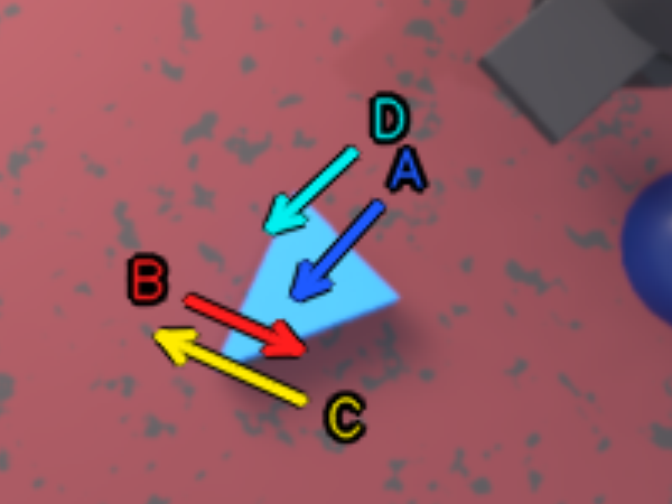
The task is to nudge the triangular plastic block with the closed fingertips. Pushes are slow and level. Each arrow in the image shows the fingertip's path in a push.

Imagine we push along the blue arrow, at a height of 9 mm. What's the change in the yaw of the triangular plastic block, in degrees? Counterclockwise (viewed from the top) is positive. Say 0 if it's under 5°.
0
